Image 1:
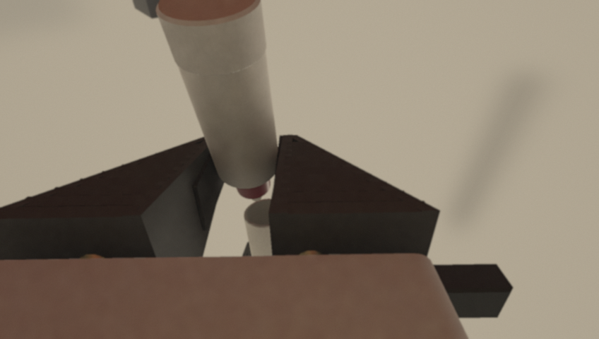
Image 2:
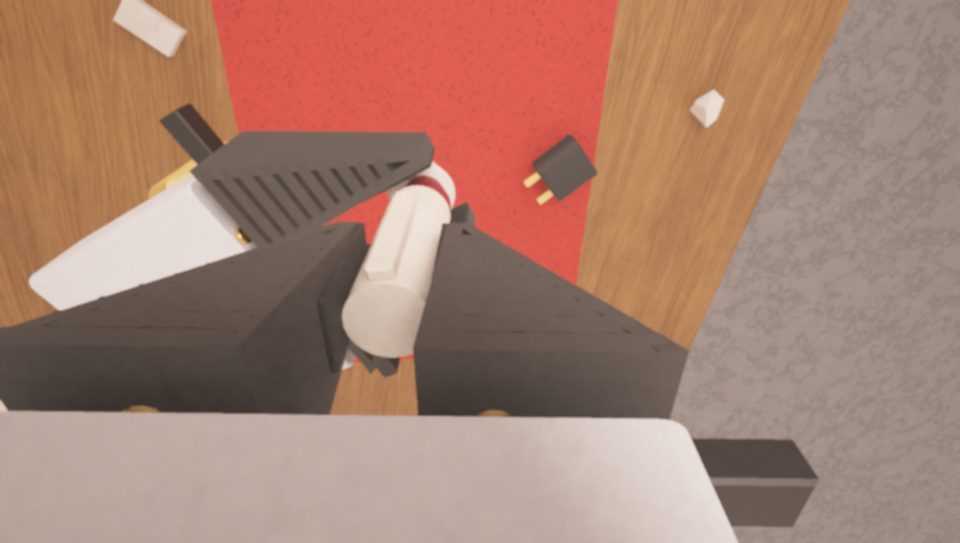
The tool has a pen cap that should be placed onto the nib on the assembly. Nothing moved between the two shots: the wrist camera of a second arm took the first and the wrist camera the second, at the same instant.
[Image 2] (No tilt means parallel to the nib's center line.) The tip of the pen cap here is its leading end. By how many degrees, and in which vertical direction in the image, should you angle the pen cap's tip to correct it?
8° down
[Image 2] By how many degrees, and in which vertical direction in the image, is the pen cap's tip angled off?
8° up
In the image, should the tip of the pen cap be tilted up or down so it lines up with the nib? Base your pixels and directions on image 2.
down
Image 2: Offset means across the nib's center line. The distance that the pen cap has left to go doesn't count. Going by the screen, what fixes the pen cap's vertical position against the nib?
Bring it lower
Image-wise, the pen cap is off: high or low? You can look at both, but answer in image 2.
High
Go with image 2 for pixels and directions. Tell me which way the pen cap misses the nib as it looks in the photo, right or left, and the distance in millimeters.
Left, 5 millimeters
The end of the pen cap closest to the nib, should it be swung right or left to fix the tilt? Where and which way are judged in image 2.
It should be swung left.
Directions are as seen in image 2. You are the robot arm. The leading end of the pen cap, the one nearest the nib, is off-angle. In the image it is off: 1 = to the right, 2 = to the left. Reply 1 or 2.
1
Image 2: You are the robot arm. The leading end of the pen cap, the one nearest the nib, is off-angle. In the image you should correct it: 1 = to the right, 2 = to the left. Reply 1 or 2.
2
